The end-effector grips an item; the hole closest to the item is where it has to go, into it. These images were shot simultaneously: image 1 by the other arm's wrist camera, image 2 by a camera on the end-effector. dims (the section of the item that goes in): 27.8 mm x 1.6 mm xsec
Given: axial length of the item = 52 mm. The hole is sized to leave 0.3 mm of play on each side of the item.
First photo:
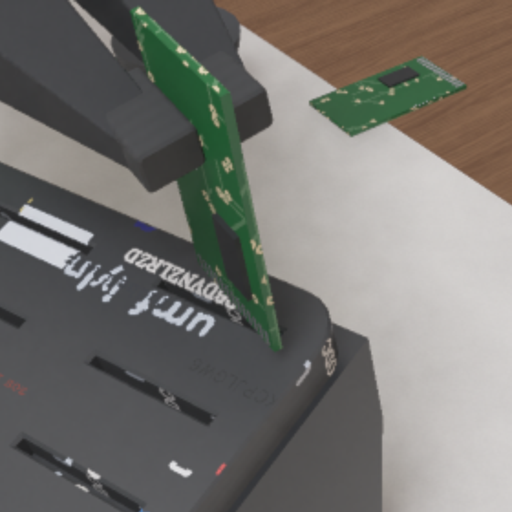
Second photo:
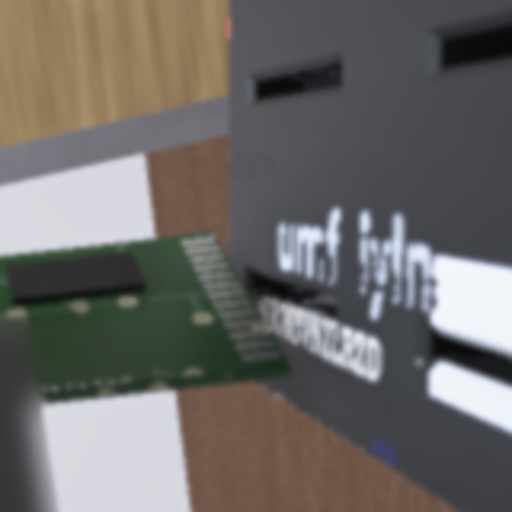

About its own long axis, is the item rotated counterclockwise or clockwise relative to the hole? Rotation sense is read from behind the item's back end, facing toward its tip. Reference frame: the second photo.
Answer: Clockwise

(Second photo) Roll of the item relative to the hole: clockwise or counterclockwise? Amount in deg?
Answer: 23° clockwise

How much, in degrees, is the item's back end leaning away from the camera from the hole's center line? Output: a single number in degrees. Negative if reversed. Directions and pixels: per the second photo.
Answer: 0

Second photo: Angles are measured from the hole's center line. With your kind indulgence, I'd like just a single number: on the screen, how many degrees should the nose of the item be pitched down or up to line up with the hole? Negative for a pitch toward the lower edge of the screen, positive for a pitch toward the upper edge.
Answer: -4°

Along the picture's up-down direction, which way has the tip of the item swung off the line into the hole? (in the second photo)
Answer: Upward

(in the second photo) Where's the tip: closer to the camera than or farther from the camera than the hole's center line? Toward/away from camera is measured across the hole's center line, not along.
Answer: Farther

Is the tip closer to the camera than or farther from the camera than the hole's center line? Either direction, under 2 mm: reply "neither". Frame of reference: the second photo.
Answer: Farther
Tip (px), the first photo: (239, 305)
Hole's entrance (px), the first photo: (217, 306)
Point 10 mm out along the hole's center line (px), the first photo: (204, 269)
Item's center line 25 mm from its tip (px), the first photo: (213, 197)
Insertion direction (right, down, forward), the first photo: [0.18, 0.54, 0.82]
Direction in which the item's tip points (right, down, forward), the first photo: [0.14, 0.59, 0.79]
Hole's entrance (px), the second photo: (285, 295)
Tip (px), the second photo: (248, 298)
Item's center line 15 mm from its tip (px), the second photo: (102, 314)
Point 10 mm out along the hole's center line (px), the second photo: (183, 298)
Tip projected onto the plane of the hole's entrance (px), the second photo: (270, 297)
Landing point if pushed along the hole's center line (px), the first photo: (241, 313)
